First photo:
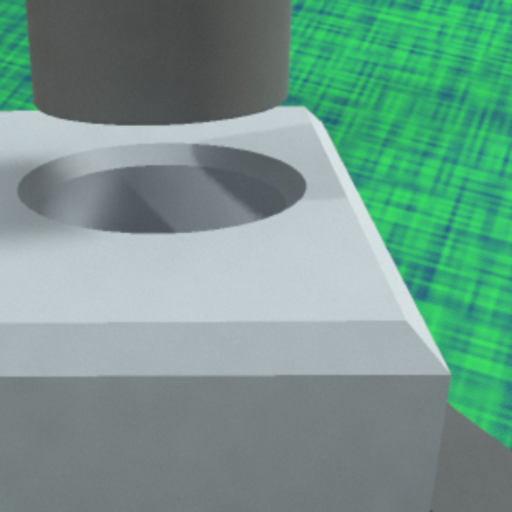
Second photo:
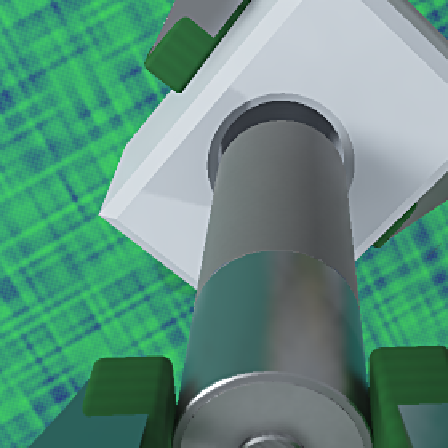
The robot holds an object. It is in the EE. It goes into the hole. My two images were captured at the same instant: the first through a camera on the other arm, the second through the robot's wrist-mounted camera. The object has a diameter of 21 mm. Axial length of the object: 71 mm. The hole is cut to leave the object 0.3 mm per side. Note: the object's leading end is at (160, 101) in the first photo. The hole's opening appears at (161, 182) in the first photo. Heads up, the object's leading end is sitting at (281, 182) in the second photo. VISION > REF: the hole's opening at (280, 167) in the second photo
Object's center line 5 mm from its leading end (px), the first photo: (158, 37)
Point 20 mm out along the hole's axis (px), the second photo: (281, 213)
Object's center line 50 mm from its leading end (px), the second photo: (275, 350)
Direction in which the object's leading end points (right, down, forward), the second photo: [0.05, -0.58, 0.82]
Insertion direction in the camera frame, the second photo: [0.03, -0.54, 0.84]
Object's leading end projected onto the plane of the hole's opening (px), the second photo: (280, 167)
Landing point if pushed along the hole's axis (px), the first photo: (161, 182)
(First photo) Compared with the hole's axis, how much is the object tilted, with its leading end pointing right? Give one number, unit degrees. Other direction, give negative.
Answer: 1
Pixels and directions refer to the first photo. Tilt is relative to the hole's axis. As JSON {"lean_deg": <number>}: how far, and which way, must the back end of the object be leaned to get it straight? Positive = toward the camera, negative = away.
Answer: {"lean_deg": 3}
